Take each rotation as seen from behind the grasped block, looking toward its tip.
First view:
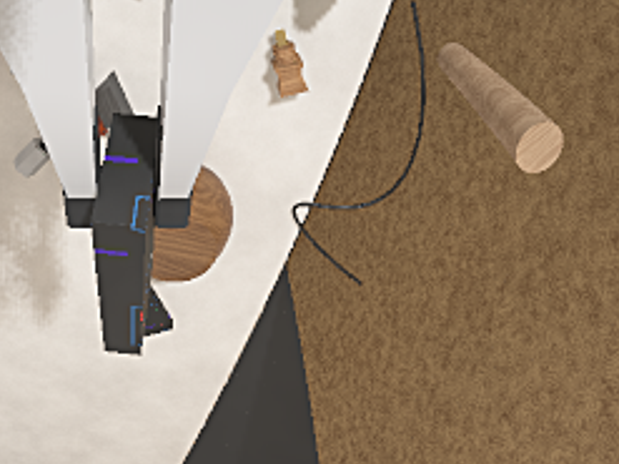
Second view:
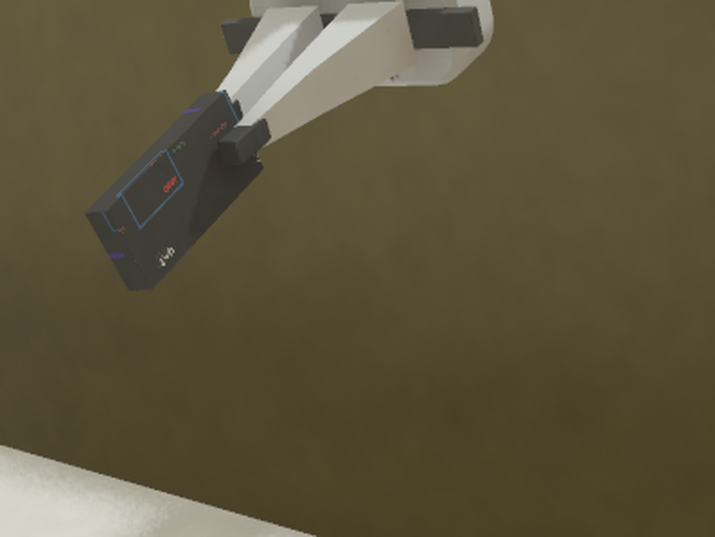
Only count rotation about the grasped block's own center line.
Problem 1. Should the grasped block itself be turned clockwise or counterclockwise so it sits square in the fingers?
Counterclockwise
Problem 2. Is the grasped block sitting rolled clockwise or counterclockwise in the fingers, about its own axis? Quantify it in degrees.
Clockwise, 8°
